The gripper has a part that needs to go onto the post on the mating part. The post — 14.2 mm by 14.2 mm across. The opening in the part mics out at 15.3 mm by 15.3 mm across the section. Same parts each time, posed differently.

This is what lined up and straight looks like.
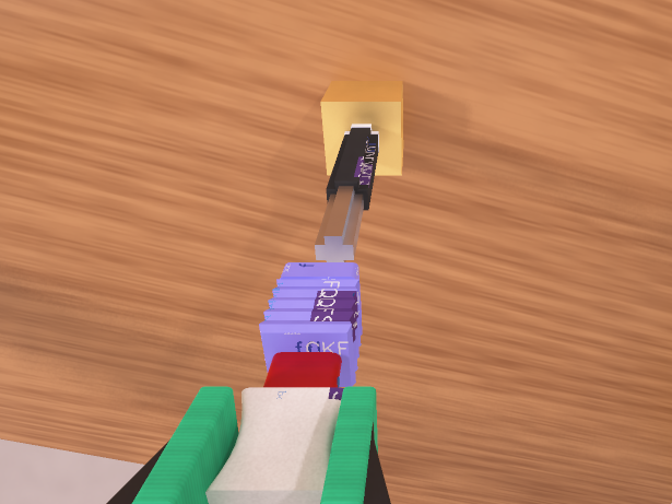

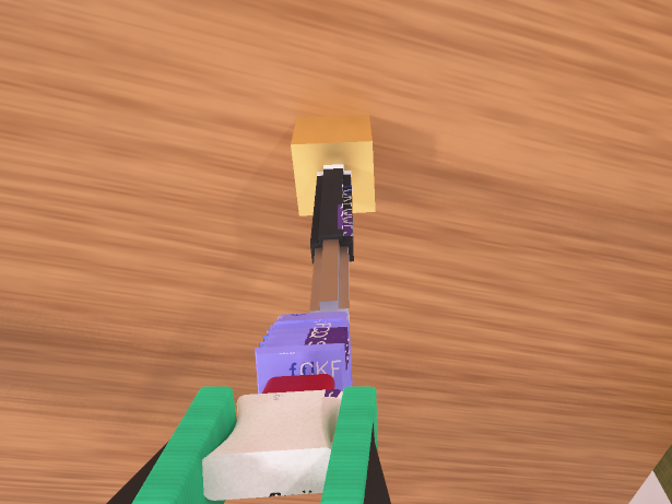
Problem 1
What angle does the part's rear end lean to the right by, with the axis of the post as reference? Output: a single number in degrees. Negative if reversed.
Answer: -5

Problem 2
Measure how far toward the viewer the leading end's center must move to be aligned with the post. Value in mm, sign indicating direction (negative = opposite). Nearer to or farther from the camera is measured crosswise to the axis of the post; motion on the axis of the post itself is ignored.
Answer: 0.6

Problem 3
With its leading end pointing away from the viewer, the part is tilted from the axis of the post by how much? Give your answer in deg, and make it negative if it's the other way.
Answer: 22

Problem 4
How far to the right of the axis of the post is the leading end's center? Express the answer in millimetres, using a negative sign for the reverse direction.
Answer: -4.8

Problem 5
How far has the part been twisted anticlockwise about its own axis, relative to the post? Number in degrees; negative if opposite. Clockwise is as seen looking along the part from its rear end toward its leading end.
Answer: 0

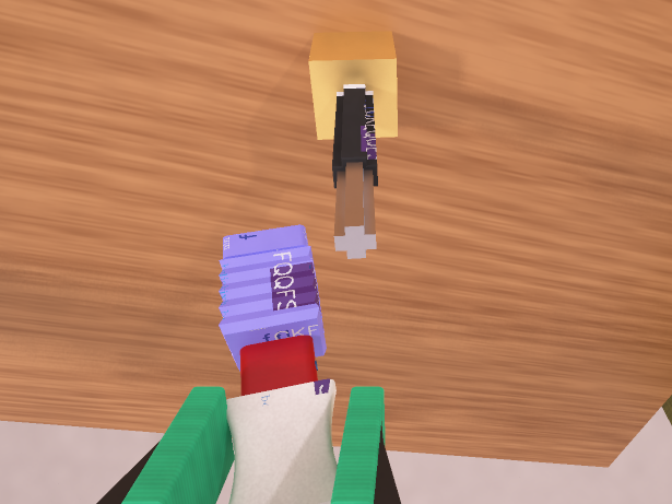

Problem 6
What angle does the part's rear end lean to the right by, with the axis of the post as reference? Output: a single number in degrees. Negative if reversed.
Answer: 10

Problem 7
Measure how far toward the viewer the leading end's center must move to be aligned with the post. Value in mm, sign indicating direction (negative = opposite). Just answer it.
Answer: -4.6

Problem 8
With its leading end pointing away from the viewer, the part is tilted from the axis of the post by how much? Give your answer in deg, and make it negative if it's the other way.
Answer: -10

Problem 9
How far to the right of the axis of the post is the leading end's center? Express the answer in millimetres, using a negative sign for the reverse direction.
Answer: -26.8

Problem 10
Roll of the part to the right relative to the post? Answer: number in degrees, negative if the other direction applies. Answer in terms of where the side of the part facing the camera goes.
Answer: 0

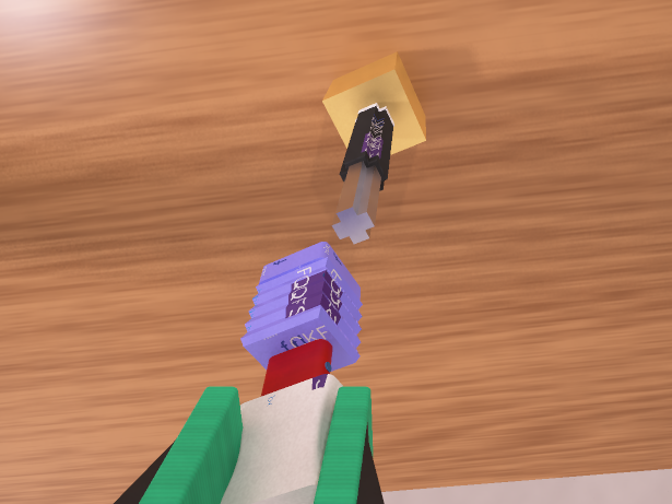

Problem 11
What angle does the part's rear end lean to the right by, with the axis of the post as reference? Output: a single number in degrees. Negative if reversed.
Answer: 4

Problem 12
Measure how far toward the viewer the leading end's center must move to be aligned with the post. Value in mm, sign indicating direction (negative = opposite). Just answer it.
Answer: 7.2

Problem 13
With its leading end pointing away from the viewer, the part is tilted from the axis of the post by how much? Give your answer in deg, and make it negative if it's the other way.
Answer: -5

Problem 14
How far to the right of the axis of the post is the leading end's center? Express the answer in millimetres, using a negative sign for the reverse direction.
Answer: -8.9

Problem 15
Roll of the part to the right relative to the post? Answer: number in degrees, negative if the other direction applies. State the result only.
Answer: -2

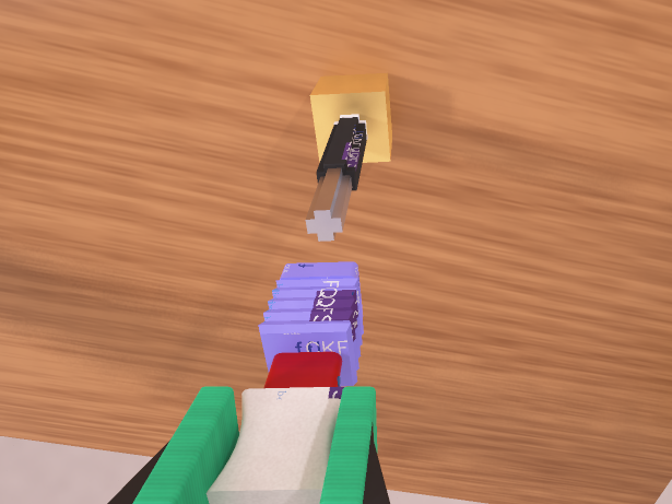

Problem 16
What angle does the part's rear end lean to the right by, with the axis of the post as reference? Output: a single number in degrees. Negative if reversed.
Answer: -1

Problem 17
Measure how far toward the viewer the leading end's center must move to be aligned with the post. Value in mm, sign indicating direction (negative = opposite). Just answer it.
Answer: -2.0

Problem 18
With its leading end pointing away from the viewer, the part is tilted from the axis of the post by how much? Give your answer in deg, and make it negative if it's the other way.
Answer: -1

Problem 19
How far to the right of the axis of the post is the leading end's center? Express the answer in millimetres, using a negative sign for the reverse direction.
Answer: 6.2

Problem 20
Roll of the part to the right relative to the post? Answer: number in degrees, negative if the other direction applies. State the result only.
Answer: 1

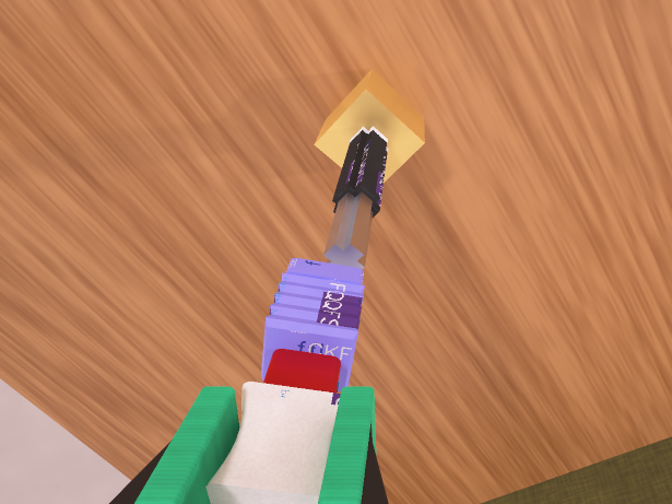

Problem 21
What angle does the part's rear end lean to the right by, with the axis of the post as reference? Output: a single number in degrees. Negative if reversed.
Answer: 0

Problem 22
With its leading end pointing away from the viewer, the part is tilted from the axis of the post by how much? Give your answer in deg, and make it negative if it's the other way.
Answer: 0

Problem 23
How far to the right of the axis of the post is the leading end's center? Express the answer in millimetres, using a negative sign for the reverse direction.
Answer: -4.5

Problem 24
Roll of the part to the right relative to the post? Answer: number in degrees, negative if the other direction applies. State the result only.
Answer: -33

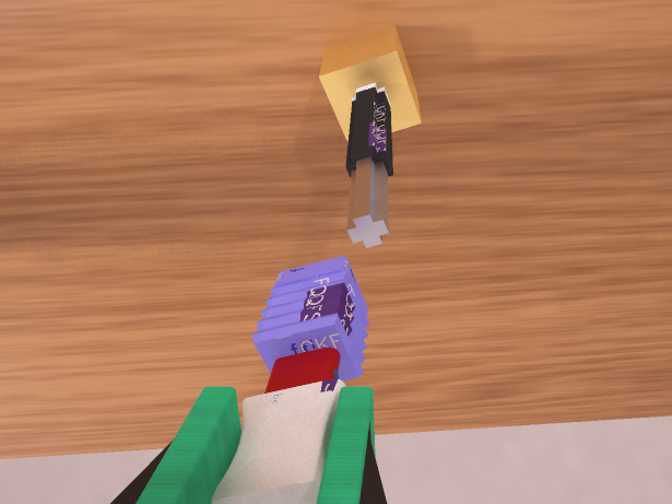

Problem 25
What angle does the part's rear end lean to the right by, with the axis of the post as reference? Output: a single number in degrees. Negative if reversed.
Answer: -4

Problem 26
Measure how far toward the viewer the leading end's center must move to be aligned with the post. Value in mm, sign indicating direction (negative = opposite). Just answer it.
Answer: 5.3

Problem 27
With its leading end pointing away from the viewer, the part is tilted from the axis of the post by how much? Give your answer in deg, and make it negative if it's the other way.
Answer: 7

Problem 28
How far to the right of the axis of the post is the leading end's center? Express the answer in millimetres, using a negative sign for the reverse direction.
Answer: -13.4

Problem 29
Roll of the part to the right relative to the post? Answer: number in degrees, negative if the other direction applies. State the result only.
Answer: 1

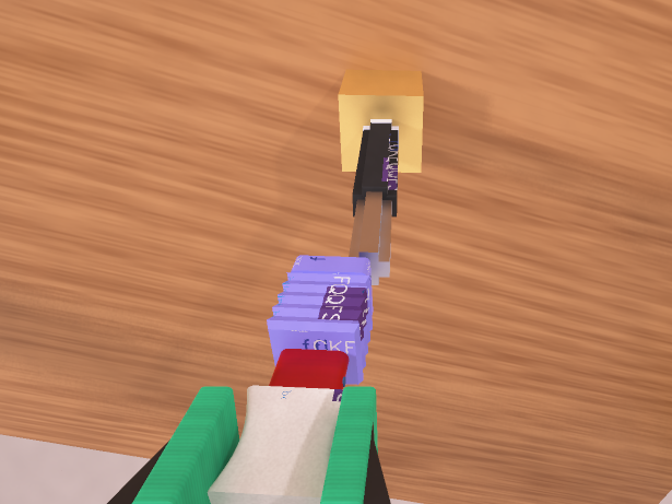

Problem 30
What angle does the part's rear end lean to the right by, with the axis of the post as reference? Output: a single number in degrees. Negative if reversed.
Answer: -4

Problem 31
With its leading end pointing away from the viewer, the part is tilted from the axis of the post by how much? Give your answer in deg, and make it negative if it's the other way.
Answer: -1

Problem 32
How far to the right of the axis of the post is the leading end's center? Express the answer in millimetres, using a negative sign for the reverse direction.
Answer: -10.2

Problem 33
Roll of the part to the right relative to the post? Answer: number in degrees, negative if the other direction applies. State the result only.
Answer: -1
